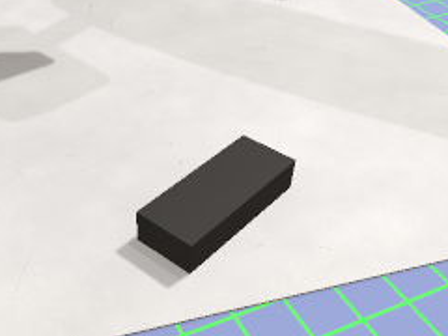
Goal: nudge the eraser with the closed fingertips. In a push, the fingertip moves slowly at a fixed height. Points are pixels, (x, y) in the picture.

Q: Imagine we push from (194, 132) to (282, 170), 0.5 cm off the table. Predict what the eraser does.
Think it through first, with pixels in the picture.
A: In the picture, it goes mostly right.
The center of mass is at (218, 198).
The push's line passes above the center of mass.
Pushing right, above the center of mass, turns it clockwise.
Answer: It slides, and turns clockwise by about 35° (seen from above).
